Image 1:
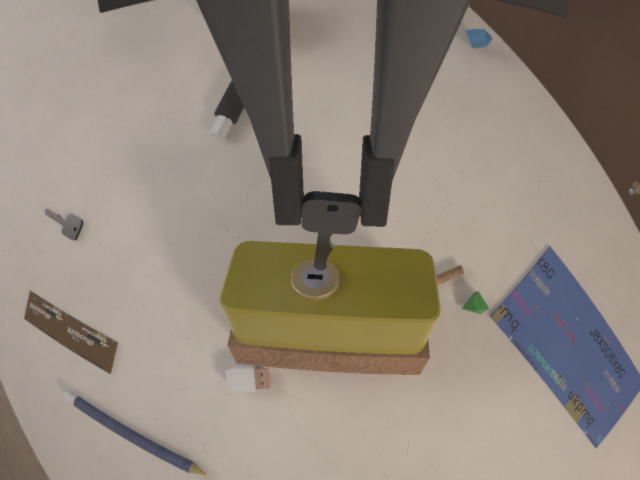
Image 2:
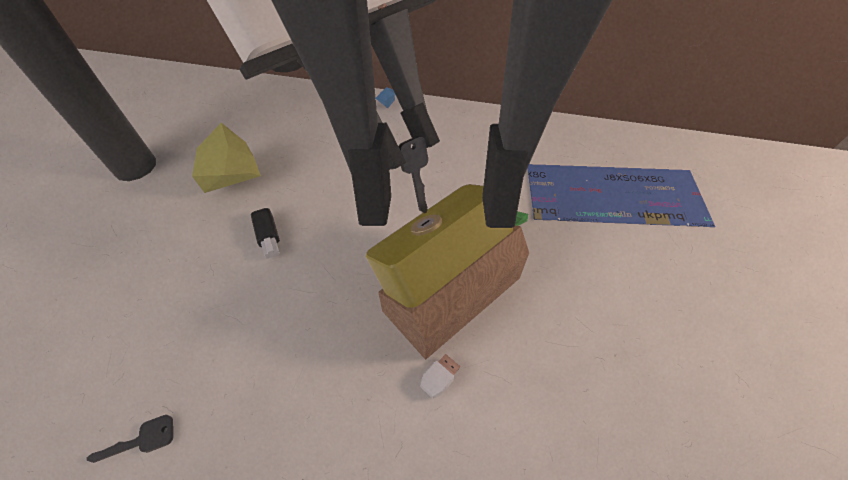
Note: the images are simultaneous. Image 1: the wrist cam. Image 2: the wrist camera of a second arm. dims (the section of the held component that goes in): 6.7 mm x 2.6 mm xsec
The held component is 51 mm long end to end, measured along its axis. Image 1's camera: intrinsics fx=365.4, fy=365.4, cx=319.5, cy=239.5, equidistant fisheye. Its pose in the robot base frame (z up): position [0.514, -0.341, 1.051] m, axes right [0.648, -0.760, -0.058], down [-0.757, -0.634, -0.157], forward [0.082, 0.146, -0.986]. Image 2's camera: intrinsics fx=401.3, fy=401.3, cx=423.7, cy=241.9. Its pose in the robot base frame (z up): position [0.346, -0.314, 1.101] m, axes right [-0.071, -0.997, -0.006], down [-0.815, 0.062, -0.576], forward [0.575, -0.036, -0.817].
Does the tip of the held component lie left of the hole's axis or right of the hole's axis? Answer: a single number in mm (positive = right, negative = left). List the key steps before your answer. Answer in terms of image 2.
Tip at [424, 212], hole at [425, 223]
Gap along the axis ≈ 6.8 mm
Pushed straight in, it lands at [428, 220]
Its miss has a component of 3.4 px right
Scale that way ≈ 1.46 px/mm
Offset = 3.4 / 1.46 = 2.3 mm
=> 2.3
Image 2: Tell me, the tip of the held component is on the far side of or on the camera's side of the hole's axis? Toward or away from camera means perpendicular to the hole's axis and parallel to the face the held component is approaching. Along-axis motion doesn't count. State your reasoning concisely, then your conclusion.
Image 2: tip at [424, 212], hole at [425, 223]
Image 1: tip at [320, 267], hole at [315, 276]
Let g be the gap along the axis, d the offset away from image 2's camera, and s the offset to the right in image 2
s ≈ 2.3 mm
In image 2 it looks 6.7 mm out along the axis: 0.92 g + 0.4 d = 6.7
In image 1 it looks 2.7 mm across the axis (right is positive): 0.55 d + 0.83 s = 2.7
Solving: g = 6.7 mm, d = 1.4 mm
=> far side
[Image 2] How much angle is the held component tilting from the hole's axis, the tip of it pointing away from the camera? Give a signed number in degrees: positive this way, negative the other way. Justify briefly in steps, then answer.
If it were straight, the held component would be seen about 68° from end-on
It's seen about 61° from end-on
Its rear end leans 68 - 61 = 7° towards the camera, so its tip points away from the camera
=> 7
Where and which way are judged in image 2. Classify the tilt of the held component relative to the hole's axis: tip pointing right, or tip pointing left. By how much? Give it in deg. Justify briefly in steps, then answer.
Tip at [424, 212]
50 mm back along its center line: [410, 141]
If it were straight, that would be at [395, 144]
The difference has a component of 15.1 px right
At about 1.62 px/mm, that's 15.1 / 1.62 = 9.3 mm
Its rear end leans asin(9.3 / 50) = 11° that way, so its tip points left
=> left, 11°
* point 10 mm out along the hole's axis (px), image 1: [314, 263]
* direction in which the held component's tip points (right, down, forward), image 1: [-0.08, 0.51, 0.85]
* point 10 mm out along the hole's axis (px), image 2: [420, 210]
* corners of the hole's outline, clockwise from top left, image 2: [420, 225], [428, 219], [430, 220], [422, 226]
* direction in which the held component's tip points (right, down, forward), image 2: [0.17, 0.82, 0.54]
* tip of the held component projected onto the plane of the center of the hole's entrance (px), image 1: [320, 276]
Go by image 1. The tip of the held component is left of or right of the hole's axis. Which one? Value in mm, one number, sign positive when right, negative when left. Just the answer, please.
2.7
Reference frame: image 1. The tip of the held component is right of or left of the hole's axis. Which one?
right
